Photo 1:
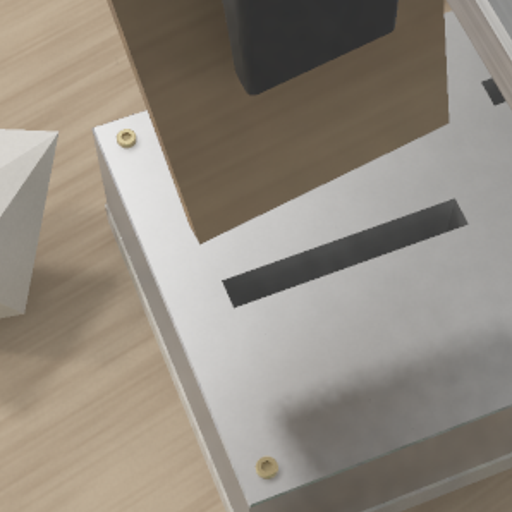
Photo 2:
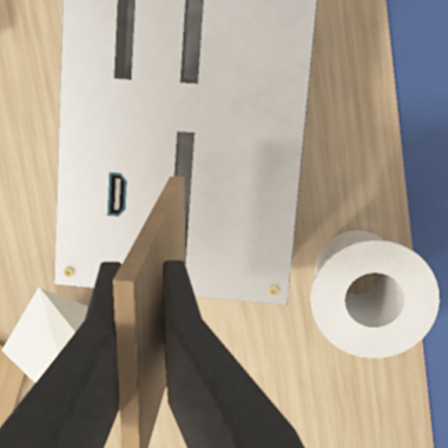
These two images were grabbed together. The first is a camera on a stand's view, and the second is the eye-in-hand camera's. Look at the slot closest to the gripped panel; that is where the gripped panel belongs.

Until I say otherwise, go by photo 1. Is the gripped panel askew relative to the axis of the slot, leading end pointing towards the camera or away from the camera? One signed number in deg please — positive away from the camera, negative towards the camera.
-1
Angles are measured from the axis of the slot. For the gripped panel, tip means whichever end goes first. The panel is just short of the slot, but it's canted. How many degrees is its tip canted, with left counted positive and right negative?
-9°
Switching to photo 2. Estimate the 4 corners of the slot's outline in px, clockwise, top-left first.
[176, 131], [194, 132], [185, 266], [168, 264]
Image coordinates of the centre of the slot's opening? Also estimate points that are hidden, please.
[181, 199]
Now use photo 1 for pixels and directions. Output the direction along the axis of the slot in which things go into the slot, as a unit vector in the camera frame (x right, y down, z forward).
[-0.01, 0.43, 0.91]
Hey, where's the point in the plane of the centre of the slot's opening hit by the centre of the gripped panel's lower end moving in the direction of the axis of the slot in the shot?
[313, 270]
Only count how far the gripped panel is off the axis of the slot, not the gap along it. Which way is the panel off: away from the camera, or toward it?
toward
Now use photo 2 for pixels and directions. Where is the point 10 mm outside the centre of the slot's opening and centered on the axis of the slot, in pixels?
[179, 206]
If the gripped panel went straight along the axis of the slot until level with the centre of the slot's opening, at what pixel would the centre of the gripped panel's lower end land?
[183, 220]
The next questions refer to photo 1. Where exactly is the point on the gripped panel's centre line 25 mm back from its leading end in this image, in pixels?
[301, 81]
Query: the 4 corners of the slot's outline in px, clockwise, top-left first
[221, 280], [454, 198], [468, 224], [233, 308]
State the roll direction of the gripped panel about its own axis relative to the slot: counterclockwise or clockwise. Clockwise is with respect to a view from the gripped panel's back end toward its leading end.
Counterclockwise
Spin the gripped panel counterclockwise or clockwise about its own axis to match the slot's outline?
Clockwise
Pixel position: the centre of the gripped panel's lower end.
[320, 174]
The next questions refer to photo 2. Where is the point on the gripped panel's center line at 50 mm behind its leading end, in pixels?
[146, 332]
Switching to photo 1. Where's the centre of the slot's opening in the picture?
[346, 252]
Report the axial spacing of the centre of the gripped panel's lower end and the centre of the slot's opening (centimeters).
3.4 cm
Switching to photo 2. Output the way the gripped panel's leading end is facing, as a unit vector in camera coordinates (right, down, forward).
[0.21, -0.29, 0.94]
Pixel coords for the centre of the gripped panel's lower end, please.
[178, 248]
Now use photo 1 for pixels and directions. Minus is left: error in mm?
-6 mm
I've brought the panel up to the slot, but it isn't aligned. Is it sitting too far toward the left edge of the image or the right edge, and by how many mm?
The left edge, 6 mm
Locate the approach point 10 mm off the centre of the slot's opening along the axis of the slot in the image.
[349, 225]
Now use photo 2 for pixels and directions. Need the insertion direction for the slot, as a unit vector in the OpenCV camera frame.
[0.11, -0.18, 0.98]
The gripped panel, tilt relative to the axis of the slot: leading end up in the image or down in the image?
Up
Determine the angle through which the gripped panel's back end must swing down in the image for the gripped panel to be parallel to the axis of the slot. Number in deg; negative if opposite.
-7
